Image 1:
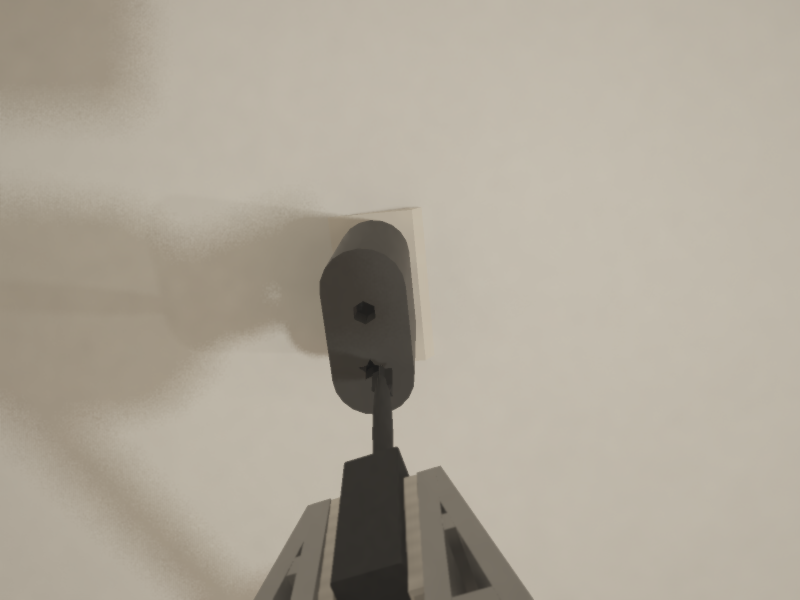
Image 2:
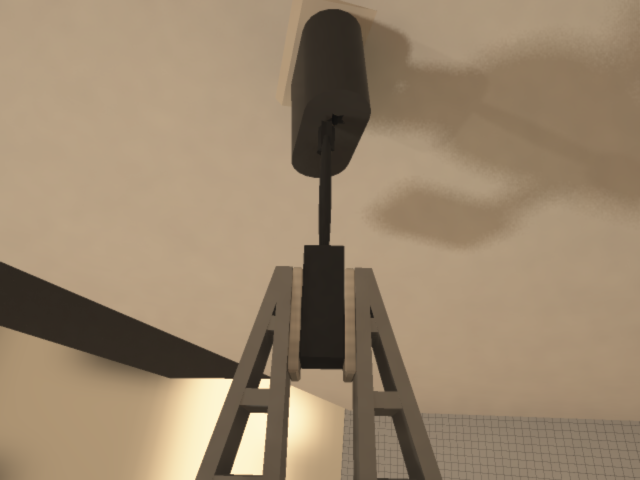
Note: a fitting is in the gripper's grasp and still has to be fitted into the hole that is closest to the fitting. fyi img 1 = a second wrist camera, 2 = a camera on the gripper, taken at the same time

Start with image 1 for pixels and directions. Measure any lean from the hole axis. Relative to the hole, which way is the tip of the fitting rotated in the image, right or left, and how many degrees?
Left, 3 degrees
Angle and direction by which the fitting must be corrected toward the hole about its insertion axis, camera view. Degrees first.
13° clockwise
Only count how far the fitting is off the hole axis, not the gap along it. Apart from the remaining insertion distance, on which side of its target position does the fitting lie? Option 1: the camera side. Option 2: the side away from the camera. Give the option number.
1
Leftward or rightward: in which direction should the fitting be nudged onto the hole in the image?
Leftward
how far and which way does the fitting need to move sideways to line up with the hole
3 mm left
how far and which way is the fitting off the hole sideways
3 mm right
